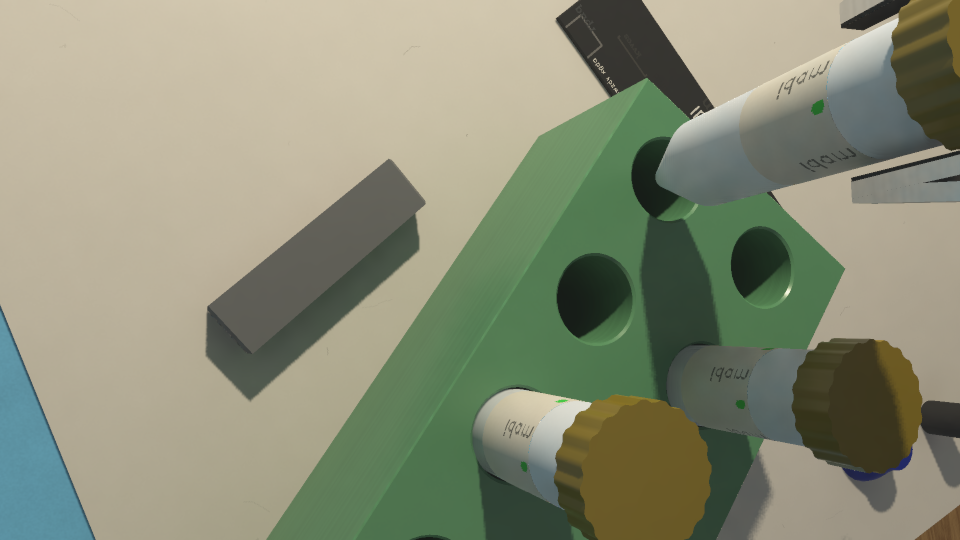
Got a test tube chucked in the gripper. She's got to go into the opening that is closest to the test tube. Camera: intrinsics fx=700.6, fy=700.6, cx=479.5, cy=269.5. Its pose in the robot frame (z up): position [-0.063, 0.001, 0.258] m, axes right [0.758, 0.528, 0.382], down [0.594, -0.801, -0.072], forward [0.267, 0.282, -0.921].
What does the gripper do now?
Swing the test tube's rear end 6.3 degrees farther from the camera, pivoting on its leading end. Shift the test tube 0.8 mm down in the image and 2.6 mm farther from the camera. Then guide it straight in.
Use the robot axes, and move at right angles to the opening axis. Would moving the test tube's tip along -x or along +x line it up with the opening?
+x
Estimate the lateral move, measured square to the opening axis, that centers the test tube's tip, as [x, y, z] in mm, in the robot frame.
[2.2, 1.6, 0.0]
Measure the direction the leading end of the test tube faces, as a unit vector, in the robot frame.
[0.09, 0.07, -0.99]
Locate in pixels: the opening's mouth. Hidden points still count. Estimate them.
(667, 179)
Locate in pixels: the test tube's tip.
(664, 177)
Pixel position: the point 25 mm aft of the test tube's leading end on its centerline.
(717, 157)
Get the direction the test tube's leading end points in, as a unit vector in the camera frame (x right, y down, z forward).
[-0.27, 0.07, 0.96]
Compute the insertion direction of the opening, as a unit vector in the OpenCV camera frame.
[-0.38, 0.07, 0.92]
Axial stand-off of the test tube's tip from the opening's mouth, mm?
2.0 mm
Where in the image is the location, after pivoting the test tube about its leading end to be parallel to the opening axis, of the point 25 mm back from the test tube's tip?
(727, 158)
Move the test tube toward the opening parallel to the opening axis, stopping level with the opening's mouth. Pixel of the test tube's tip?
(660, 179)
